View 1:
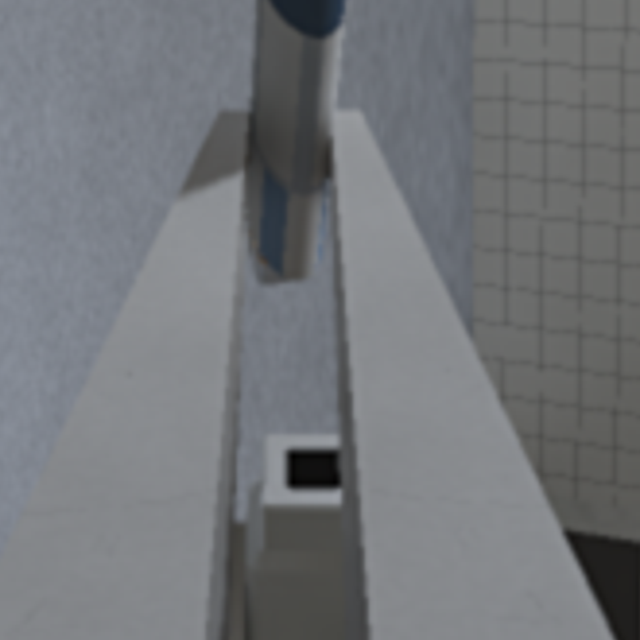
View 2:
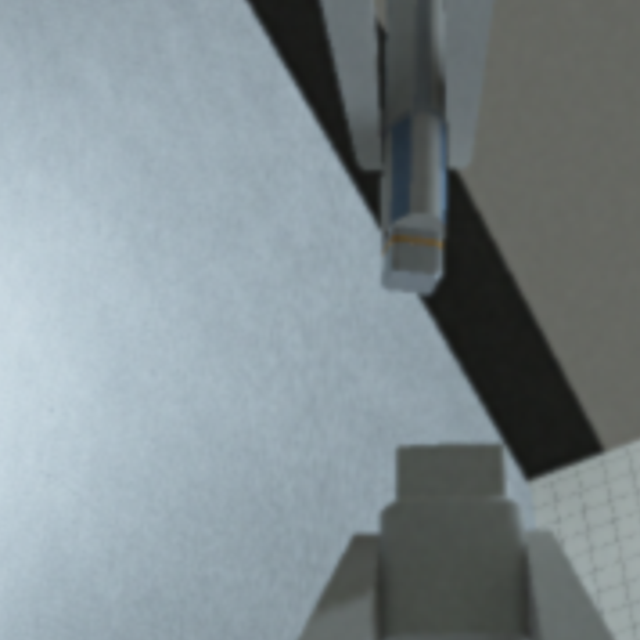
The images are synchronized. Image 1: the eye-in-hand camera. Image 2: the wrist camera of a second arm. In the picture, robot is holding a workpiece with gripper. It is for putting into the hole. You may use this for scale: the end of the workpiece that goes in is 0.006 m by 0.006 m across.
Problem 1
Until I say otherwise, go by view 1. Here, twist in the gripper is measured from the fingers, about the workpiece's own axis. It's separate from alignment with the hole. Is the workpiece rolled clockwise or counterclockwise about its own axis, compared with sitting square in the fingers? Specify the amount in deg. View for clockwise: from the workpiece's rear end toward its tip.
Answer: counterclockwise, 15 degrees
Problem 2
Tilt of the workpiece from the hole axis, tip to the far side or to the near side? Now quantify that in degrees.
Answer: far side, 14 degrees
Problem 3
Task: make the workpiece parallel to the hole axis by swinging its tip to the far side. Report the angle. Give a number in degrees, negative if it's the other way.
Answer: -14
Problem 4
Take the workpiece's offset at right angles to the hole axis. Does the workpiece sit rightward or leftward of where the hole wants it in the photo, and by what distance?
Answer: Leftward, 4.2 mm
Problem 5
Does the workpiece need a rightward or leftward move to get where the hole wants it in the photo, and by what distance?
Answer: Rightward, 4.2 mm
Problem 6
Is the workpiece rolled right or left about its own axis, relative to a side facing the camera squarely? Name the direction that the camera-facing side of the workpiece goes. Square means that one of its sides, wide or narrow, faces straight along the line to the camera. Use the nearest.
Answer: right
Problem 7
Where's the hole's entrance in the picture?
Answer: [314, 468]
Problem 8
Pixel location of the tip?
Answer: [280, 260]
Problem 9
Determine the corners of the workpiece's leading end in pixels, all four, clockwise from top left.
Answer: [245, 243], [301, 233], [317, 278], [259, 288]
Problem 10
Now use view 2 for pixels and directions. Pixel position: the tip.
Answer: [411, 282]
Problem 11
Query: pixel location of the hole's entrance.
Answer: [451, 470]
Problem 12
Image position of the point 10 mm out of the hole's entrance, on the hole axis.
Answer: [449, 392]
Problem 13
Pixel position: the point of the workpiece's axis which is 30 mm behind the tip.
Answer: [415, 55]
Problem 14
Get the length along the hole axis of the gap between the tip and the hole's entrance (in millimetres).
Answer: 26.5 mm
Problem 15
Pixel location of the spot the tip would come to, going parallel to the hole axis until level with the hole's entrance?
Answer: [412, 480]
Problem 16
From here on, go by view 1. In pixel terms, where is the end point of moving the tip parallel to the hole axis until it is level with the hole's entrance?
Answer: [276, 456]
